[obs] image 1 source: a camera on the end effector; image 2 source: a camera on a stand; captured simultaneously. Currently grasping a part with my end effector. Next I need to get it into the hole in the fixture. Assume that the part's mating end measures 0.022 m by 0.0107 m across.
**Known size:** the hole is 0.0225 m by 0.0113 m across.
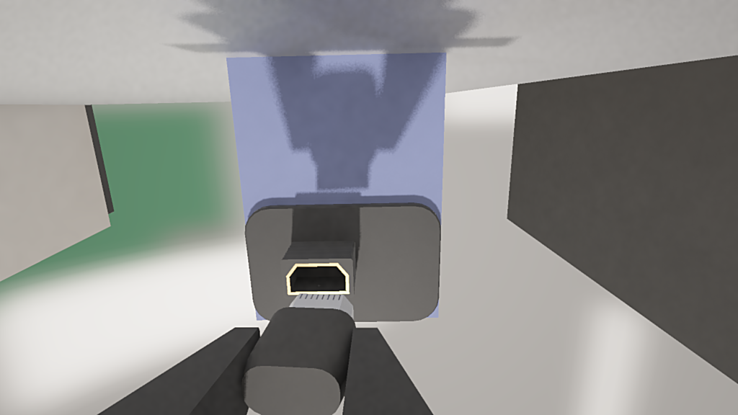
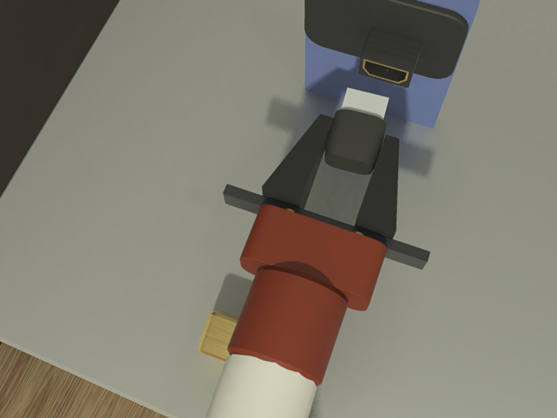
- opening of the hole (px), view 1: [317, 279]
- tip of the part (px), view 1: [322, 307]
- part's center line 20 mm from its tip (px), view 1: [309, 342]
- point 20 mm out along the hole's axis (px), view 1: [309, 305]
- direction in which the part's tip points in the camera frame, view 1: [0.07, -0.27, 0.96]
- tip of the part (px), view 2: [367, 97]
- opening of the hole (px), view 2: [384, 72]
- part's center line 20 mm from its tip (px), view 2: [357, 130]
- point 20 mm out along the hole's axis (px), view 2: [373, 103]
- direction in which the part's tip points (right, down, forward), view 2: [0.28, -0.90, 0.34]
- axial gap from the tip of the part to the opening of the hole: 18.7 mm
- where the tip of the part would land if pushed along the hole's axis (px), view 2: [377, 68]
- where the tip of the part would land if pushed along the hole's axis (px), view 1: [328, 282]
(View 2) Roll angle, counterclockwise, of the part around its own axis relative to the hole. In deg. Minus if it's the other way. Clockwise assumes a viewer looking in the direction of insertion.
-1
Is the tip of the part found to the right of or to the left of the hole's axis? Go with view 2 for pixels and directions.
left
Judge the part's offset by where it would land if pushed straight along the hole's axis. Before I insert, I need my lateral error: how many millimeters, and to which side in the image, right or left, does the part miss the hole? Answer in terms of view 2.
4.2 mm, left
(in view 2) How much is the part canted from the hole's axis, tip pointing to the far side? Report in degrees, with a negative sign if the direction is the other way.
1
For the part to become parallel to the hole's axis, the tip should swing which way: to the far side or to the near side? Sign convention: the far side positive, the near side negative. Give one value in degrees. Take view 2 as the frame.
-1
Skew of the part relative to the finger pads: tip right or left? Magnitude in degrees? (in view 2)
4 deg left
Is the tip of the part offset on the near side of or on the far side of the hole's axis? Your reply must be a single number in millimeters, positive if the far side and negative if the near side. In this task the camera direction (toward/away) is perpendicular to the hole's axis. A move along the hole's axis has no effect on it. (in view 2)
-1.4
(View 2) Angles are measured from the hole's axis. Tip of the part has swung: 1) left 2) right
1
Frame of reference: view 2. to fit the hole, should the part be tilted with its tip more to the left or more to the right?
right
